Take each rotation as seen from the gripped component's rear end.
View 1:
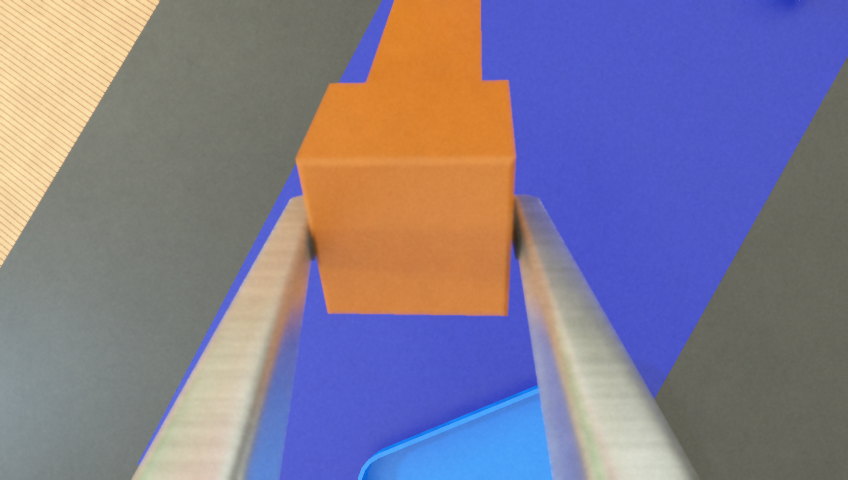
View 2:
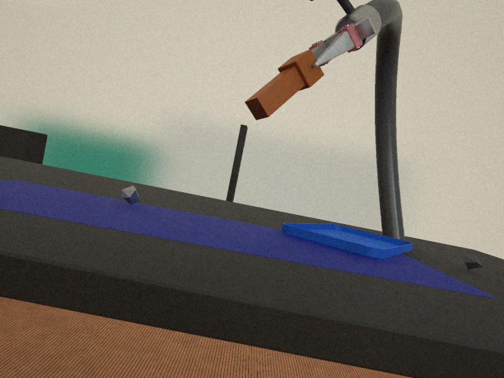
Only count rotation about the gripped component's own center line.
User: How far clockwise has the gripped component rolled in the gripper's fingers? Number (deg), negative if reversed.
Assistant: -3
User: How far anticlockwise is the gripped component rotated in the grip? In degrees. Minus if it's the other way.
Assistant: 3
